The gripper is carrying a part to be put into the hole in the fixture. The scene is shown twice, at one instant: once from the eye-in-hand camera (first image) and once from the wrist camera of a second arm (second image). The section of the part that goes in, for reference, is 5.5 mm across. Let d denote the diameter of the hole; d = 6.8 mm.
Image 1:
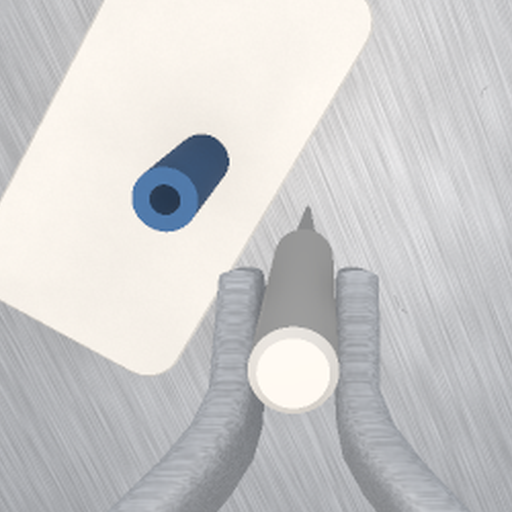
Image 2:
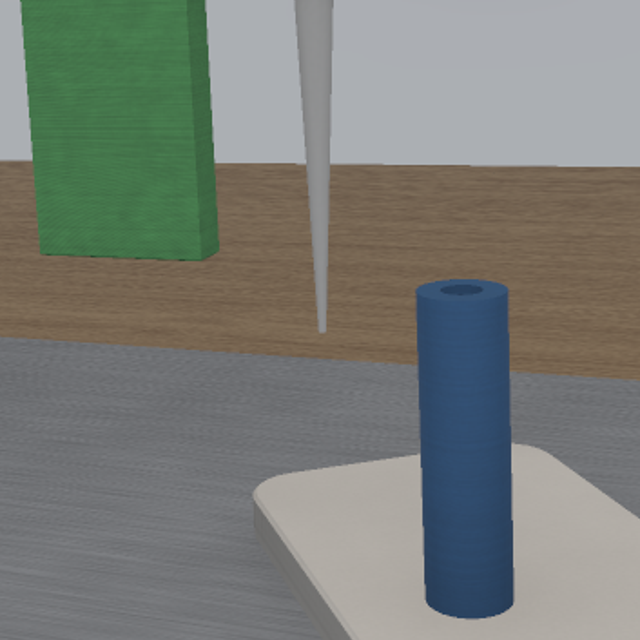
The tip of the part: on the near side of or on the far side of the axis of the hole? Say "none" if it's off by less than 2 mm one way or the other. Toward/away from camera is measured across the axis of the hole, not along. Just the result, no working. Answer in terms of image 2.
near side

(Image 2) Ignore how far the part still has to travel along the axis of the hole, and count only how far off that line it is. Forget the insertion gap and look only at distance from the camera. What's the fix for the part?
Move it away from the camera.

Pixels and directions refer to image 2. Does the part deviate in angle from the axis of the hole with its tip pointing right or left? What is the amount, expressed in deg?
1 degree left

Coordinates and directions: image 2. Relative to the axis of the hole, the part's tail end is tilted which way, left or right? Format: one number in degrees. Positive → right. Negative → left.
+1

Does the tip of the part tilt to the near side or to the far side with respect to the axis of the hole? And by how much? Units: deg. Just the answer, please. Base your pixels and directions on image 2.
3 degrees to the far side

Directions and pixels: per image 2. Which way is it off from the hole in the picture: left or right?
Left

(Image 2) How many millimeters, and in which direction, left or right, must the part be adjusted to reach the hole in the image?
21 mm, right
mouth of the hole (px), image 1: [164, 199]
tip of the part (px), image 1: [308, 208]
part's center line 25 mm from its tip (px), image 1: [306, 229]
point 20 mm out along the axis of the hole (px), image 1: [145, 220]
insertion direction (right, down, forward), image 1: [-0.01, -0.27, 0.96]
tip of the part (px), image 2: [322, 331]
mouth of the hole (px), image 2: [461, 289]
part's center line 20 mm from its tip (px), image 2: [318, 195]
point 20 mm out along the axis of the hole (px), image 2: [458, 165]
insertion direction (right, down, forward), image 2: [0.05, 0.98, 0.17]
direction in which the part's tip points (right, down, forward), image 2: [0.04, 0.97, 0.23]
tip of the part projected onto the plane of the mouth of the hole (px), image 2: [322, 332]
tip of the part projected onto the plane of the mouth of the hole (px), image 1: [308, 208]

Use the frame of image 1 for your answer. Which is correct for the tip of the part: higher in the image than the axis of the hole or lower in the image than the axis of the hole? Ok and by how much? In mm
2 mm lower

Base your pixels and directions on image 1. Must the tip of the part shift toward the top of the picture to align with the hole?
yes
